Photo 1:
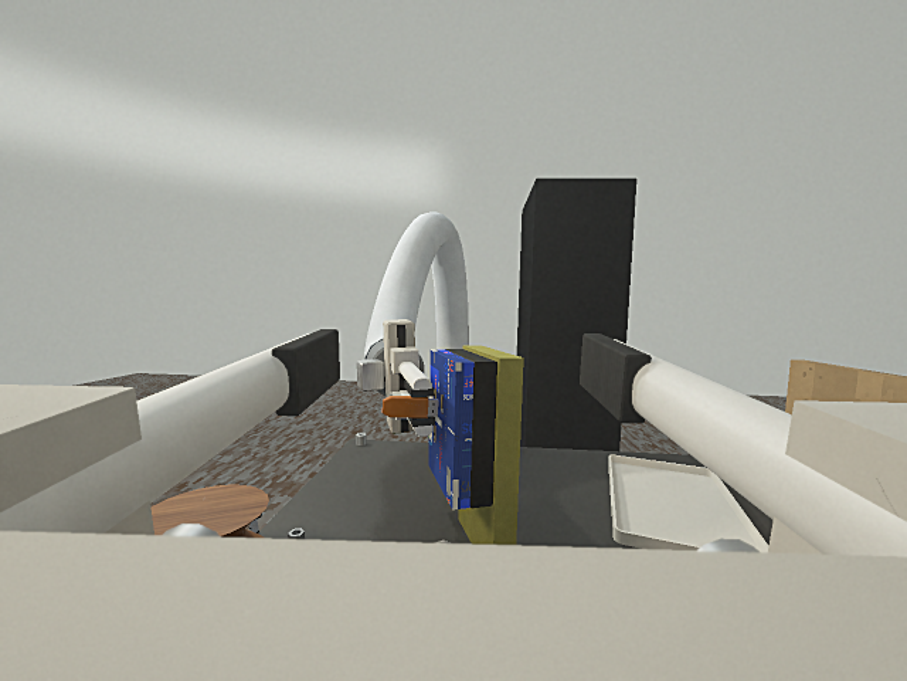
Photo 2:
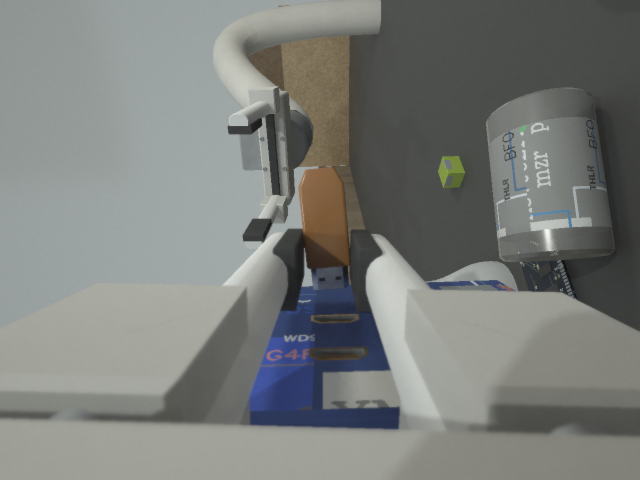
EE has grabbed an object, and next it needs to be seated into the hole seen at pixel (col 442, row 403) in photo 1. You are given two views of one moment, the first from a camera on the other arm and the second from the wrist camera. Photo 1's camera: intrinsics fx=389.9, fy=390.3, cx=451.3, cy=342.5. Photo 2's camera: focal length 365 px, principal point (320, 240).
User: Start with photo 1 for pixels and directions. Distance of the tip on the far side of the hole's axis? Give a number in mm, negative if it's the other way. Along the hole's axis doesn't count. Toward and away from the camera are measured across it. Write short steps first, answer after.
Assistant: Photo 1: tip at (437, 407), hole at (442, 403)
Photo 2: tip at (331, 287), hole at (335, 318)
Let g be the gap along the axis, d the offset away from photo 1's camera, and s the offset downward in photo 1
s ≈ 2.8 mm
In photo 1 it looks 3.6 mm out along the axis: 0.97 g + 0.24 d = 3.6
In photo 2 it looks 11.6 mm out along the axis: 0.93 g - 0.36 d + 0.11 s = 11.6
Solving: g = 7.0 mm, d = -13.3 mm
Answer: -13.3
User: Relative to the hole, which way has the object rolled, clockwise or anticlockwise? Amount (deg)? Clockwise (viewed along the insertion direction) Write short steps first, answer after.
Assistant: Across its tip, its midline runs from (437, 415) to (438, 399)
Matched to the hole, that would run from (437, 415) to (438, 398)
So it's rolled about 1° clockwise
Answer: 1° clockwise
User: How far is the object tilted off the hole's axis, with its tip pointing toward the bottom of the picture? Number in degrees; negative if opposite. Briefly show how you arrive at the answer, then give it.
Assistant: Tip at (437, 407)
30 mm back along its center line: (401, 406)
If it were straight, that would be at (401, 409)
The difference has a component of 2.3 px toward the top of the picture
At about 1.25 px/mm, that's 2.3 / 1.25 = 1.8 mm
Its back end leans asin(1.8 / 30) = 3° that way, so its tip points toward the bottom of the picture
Answer: 3
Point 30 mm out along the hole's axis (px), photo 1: (407, 405)
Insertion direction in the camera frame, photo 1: [0.96, 0.00, 0.27]
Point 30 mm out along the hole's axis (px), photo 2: (332, 234)
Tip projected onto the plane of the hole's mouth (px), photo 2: (331, 305)
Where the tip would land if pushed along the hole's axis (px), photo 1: (445, 406)
